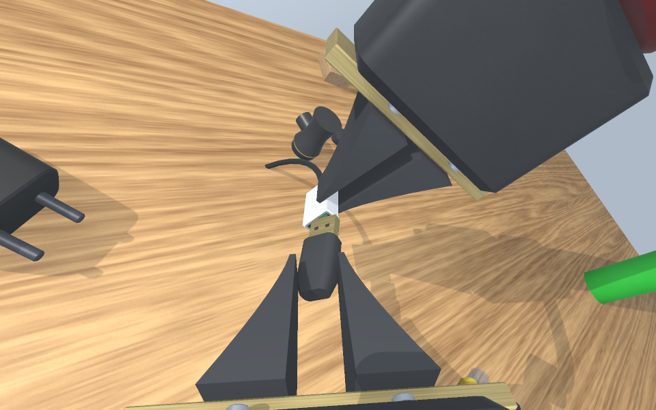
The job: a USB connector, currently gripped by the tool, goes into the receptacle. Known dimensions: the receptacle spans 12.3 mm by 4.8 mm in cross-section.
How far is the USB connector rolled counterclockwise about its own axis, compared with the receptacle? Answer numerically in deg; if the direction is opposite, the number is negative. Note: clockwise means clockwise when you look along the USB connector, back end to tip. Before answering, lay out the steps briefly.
Across its tip, its midline runs from [313, 223] to [338, 216]
Matched to the receptacle, that would run from [316, 225] to [335, 214]
So it's rolled about 16° clockwise
=> -16
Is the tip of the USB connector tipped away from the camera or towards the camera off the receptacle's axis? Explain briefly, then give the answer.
If it were straight, the USB connector would be seen about 43° from end-on
It's seen about 48° from end-on
Its back end leans 48 - 43 = 5° away from the camera, so its tip points towards the camera
=> towards
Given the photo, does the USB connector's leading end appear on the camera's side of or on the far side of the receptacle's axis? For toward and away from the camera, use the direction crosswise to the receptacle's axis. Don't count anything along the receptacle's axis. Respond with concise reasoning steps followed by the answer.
Tip at [325, 220], receptacle at [320, 222]
Gap along the axis ≈ 2.3 mm
Pushed straight in, it lands at [325, 216]
Its miss has a component of 5.9 px towards the camera
Scale that way ≈ 1.65 px/mm
Offset = 5.9 / 1.65 = 3.6 mm
=> camera's side
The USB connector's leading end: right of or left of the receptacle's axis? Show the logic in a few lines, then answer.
Tip at [325, 220], receptacle at [320, 222]
Gap along the axis ≈ 2.3 mm
Pushed straight in, it lands at [325, 216]
Its miss has a component of 5.4 px right
Scale that way ≈ 2.24 px/mm
Offset = 5.4 / 2.24 = 2.4 mm
=> right
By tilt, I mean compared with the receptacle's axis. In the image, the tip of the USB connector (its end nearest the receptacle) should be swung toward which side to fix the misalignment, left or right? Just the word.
left
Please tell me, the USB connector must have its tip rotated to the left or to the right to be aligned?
To the left.
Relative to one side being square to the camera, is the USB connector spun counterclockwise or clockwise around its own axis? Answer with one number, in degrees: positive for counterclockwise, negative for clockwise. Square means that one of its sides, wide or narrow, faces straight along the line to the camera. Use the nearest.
+34
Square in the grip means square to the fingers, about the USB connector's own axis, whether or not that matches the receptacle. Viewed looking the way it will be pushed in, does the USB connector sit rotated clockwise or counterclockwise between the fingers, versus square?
counterclockwise
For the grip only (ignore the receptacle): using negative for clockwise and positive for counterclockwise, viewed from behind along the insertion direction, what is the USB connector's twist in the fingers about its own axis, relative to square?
28°
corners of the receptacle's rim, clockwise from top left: [306, 226], [326, 212], [333, 218], [314, 231]
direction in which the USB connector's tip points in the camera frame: [0.09, -0.71, 0.70]
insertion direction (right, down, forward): [0.01, -0.65, 0.76]
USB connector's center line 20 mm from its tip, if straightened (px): [324, 254]
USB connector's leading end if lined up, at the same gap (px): [320, 225]
